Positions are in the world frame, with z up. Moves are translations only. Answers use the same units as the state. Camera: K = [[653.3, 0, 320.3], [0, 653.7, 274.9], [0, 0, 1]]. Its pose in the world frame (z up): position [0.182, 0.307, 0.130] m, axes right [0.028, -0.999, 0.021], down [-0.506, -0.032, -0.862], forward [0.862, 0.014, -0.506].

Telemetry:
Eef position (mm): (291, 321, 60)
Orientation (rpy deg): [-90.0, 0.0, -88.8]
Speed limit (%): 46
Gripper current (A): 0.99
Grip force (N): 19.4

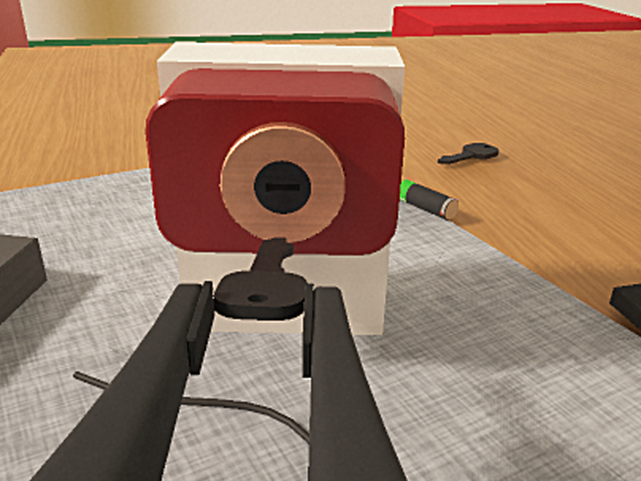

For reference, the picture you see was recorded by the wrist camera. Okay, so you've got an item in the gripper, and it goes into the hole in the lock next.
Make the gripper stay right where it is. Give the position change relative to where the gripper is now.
(0, 0, 0)

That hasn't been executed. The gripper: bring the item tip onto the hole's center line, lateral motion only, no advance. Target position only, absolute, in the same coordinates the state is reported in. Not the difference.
(291, 321, 72)
